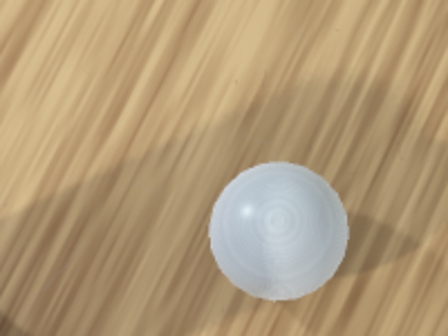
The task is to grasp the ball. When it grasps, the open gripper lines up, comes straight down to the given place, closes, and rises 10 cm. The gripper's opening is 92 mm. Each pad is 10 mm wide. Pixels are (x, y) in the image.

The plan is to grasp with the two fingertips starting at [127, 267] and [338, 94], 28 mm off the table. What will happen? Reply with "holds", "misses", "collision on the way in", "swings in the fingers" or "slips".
slips
